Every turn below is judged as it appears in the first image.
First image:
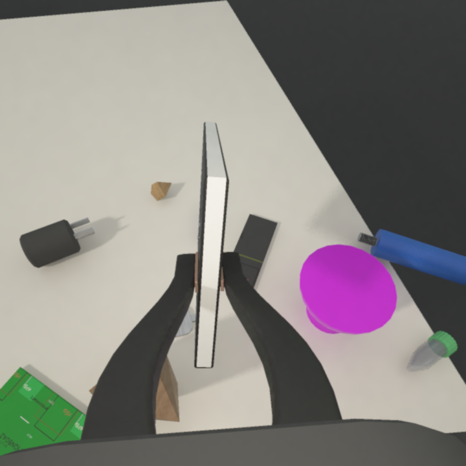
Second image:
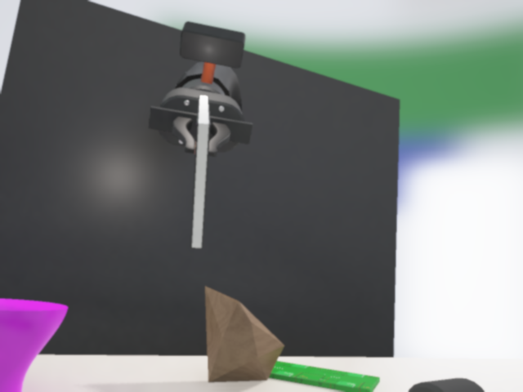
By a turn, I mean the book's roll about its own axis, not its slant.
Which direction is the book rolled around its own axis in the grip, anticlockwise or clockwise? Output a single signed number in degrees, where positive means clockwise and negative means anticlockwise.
5
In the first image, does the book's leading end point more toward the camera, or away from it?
away
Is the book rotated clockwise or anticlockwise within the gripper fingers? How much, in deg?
clockwise, 5°
